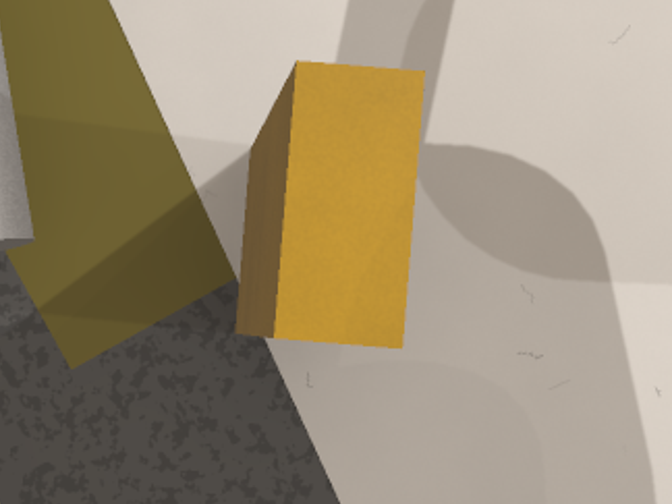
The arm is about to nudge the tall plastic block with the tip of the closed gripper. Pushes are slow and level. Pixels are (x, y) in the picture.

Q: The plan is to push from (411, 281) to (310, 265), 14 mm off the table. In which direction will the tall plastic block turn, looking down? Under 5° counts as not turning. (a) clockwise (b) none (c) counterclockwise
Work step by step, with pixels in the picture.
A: In the picture, it goes mostly left.
The center of mass is at (310, 228). Projected to the push's height, it's at (292, 240).
The push's line passes below the center of mass.
Pushing left, below the center of mass, turns it clockwise.
Answer: a
